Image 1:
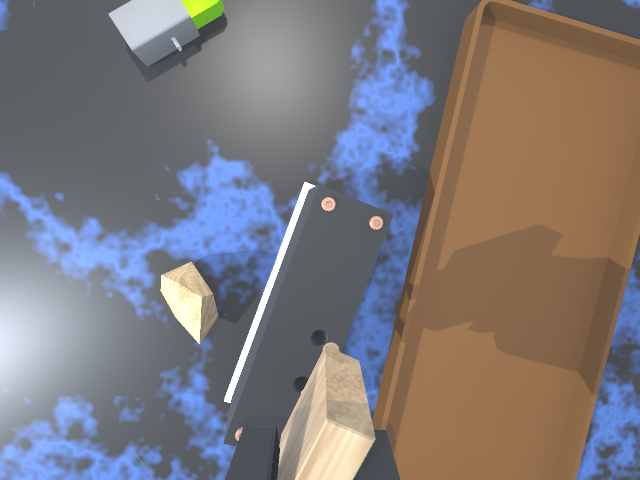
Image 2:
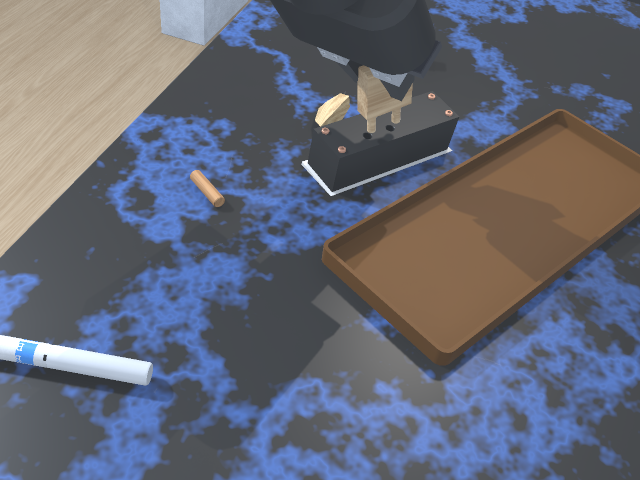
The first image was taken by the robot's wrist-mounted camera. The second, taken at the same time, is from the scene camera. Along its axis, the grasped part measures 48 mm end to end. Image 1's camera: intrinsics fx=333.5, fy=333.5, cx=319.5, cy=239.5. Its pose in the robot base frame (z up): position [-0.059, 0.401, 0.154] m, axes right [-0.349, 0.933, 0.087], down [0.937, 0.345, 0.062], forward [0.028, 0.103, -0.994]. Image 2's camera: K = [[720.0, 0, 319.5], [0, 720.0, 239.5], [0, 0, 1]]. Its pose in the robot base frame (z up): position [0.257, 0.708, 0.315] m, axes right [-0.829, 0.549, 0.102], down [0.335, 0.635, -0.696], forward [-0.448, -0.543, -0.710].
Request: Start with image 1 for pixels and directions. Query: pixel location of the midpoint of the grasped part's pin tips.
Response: (319, 371)

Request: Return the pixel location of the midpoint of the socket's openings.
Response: (310, 361)

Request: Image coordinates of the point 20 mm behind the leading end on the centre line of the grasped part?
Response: (319, 408)

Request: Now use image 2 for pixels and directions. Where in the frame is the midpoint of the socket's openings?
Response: (379, 131)

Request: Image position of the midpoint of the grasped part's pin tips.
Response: (383, 126)

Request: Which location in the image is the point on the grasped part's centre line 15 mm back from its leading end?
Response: (384, 107)

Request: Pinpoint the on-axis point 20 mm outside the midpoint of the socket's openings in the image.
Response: (385, 108)

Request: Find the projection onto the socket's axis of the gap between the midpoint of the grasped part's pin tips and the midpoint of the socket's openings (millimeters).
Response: 6.9 mm

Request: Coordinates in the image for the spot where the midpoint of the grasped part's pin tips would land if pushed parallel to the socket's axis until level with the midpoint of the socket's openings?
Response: (381, 134)

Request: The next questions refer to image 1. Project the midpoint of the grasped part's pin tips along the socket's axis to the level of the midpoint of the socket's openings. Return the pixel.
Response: (316, 362)

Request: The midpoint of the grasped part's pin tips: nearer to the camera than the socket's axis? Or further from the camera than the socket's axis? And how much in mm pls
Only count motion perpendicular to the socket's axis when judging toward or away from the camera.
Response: further, 1.4 mm

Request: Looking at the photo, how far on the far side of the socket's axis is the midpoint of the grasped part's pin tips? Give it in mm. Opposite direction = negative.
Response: 1.4

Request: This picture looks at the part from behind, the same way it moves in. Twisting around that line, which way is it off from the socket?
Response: Clockwise.

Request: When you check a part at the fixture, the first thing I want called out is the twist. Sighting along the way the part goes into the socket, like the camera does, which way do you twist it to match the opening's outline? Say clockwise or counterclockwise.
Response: counterclockwise

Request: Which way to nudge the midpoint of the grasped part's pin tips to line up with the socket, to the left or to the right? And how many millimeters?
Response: left, 2.1 mm

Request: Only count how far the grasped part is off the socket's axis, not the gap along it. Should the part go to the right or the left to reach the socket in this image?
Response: The left

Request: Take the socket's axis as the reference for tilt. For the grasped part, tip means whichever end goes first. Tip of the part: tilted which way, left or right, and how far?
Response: 10° to the right

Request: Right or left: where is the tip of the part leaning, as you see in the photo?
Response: right

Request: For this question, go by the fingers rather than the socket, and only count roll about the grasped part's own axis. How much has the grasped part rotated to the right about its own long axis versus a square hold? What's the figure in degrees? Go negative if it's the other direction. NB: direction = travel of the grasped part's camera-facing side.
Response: 23
